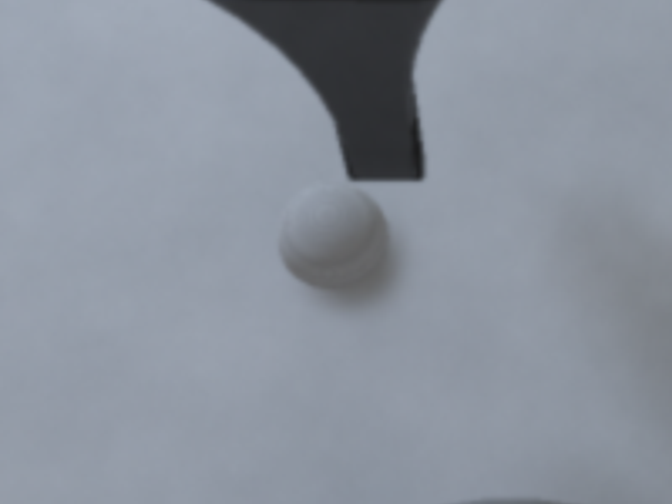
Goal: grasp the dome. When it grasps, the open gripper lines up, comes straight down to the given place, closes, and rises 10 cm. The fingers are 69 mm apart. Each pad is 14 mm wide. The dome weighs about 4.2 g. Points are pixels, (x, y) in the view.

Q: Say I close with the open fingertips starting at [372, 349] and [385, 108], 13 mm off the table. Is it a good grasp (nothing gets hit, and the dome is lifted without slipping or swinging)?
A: No.
